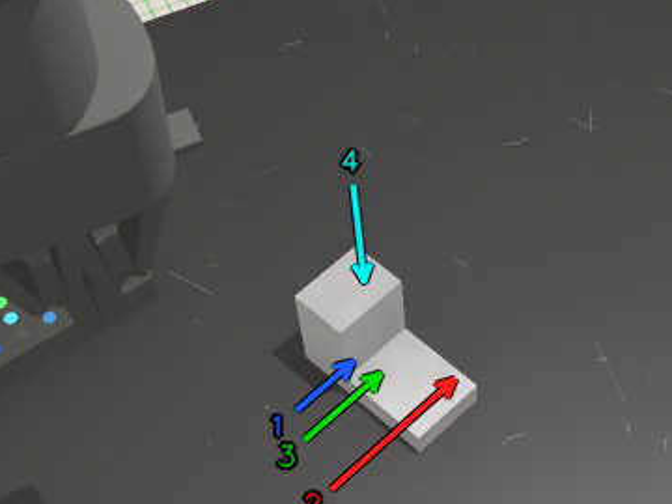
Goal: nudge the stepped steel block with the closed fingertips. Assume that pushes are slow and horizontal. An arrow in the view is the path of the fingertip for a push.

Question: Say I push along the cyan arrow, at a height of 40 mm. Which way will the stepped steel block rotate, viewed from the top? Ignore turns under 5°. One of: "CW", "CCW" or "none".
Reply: none
